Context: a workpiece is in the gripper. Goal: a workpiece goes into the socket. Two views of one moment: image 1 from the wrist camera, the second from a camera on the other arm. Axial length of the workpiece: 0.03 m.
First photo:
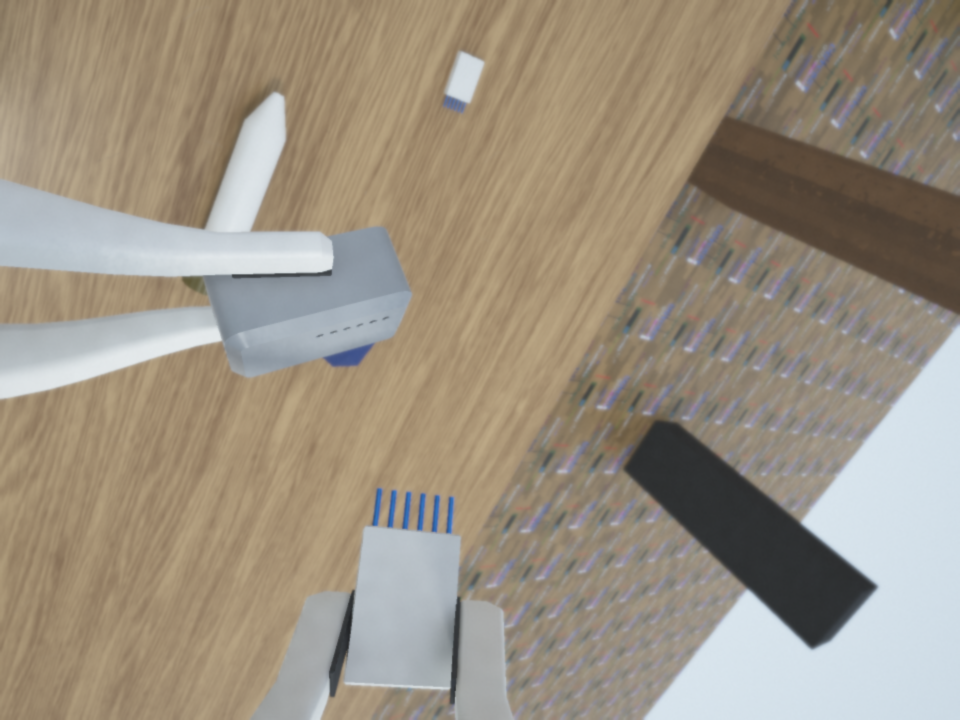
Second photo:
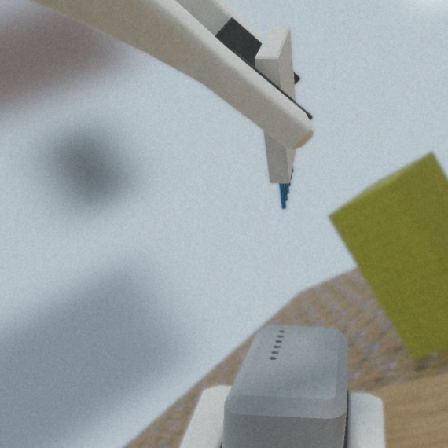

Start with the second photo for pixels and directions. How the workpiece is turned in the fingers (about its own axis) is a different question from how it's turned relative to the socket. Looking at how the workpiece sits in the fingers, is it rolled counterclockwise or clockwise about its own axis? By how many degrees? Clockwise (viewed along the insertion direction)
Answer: Clockwise, 12 degrees

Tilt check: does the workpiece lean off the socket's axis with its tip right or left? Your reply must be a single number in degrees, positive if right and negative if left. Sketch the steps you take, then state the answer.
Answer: Tip at (287, 189)
20 mm back along its center line: (279, 96)
If it were straight, that would be at (294, 87)
The difference has a component of 14.3 px left
At about 5.47 px/mm, that's 14.3 / 5.47 = 2.6 mm
Its tail end leans asin(2.6 / 20) = 7° that way, so its tip points right
So: 7

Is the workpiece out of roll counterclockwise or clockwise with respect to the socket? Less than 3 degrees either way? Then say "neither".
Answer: neither

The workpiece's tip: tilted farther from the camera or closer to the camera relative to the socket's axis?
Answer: Farther

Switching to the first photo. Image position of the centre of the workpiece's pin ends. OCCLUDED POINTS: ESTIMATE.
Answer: (416, 493)

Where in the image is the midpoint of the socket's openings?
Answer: (353, 327)

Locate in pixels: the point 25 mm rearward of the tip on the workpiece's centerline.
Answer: (400, 650)

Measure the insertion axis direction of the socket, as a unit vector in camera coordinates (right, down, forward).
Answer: [-0.37, -0.90, 0.21]

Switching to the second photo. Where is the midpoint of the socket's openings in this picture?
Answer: (278, 343)

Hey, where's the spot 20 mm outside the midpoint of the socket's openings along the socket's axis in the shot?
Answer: (284, 249)

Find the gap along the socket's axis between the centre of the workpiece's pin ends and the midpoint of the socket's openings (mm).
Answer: 32.5 mm

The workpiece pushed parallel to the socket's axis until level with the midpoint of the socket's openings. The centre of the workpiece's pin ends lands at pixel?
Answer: (277, 343)

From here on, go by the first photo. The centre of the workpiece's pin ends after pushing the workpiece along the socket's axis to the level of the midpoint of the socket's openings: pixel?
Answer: (354, 326)

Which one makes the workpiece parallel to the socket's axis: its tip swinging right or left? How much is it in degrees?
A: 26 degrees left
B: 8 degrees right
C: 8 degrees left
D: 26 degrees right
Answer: A

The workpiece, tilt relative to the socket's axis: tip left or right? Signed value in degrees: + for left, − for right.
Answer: -26
